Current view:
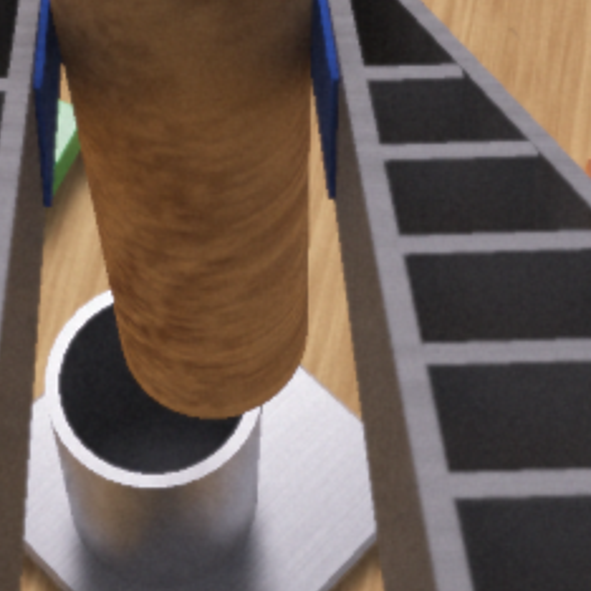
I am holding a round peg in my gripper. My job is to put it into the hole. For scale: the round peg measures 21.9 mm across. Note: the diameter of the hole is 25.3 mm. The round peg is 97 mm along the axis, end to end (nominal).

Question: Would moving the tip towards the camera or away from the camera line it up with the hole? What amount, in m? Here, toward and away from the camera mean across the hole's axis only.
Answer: 0.0046 m away
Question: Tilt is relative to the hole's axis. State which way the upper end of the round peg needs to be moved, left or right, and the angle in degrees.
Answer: Right, 2 degrees
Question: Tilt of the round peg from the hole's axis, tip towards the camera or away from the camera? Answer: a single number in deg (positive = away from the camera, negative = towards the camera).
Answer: 0
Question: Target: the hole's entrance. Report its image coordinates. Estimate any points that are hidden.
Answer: x=154, y=381
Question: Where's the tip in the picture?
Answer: x=214, y=336
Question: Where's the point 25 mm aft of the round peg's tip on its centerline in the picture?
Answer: x=205, y=241
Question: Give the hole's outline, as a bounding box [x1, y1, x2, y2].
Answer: [58, 293, 250, 474]
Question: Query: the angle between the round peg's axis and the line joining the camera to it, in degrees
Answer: 23
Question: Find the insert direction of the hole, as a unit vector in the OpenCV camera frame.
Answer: [0.03, 0.55, 0.83]
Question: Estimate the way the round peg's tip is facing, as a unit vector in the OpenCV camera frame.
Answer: [0.06, 0.55, 0.83]
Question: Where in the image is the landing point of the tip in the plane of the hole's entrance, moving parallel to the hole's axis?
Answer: x=215, y=411
